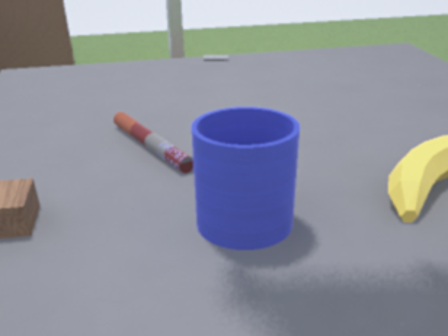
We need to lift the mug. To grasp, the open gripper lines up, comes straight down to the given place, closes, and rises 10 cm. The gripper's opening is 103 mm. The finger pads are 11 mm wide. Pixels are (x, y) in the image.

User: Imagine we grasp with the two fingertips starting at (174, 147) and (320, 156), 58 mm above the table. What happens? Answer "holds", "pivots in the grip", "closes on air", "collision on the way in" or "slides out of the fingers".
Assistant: holds
